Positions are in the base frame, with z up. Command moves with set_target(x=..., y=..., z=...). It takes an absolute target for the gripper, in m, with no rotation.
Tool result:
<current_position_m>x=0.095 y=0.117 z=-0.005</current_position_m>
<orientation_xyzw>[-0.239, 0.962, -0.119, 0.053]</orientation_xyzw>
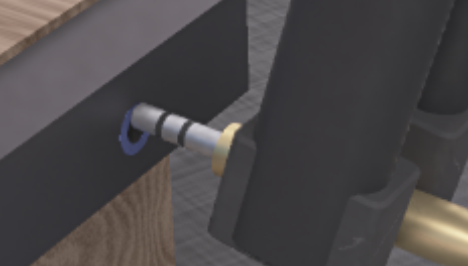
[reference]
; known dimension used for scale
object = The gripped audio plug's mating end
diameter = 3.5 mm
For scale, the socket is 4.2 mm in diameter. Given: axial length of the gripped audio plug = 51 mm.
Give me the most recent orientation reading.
[-0.239, 0.962, -0.119, 0.053]
